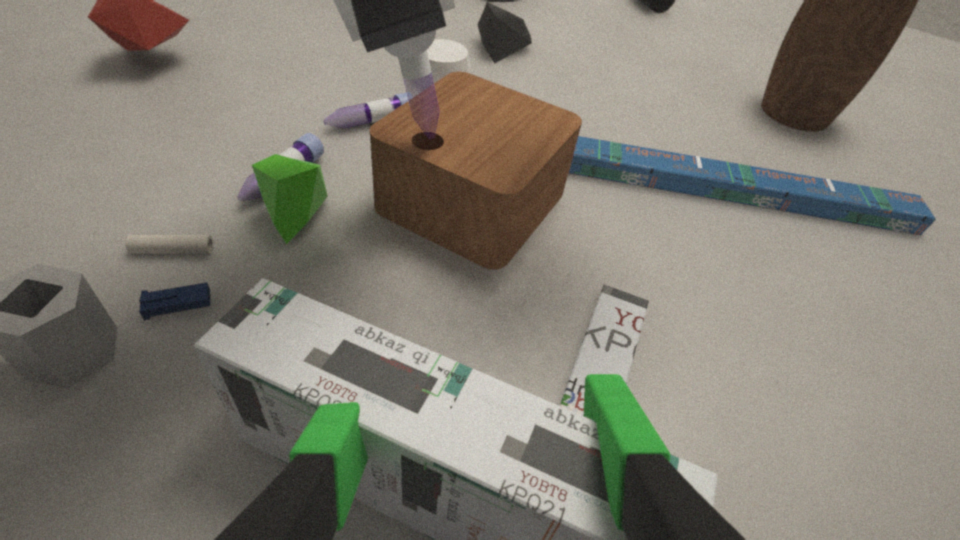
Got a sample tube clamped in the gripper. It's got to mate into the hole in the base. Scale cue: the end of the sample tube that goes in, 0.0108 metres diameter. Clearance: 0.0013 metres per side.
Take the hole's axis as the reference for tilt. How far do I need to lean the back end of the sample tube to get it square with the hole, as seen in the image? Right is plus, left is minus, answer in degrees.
14.2°
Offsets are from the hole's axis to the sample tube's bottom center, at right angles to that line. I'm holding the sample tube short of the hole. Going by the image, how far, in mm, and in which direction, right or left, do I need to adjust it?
1 mm, left
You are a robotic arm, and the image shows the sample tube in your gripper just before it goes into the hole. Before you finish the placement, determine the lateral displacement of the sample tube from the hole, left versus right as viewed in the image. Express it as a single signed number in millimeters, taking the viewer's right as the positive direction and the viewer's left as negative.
+1 mm
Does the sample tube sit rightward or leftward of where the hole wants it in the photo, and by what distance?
Rightward, 1 mm
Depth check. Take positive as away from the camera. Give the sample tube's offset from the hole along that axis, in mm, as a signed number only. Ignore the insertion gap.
-6
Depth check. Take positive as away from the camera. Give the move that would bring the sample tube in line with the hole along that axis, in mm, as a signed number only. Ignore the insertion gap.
+6
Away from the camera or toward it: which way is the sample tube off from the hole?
toward
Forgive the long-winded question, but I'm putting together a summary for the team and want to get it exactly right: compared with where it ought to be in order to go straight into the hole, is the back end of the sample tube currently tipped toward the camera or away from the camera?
Away
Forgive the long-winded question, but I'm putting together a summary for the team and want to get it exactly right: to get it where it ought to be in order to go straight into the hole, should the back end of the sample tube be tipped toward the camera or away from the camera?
Toward
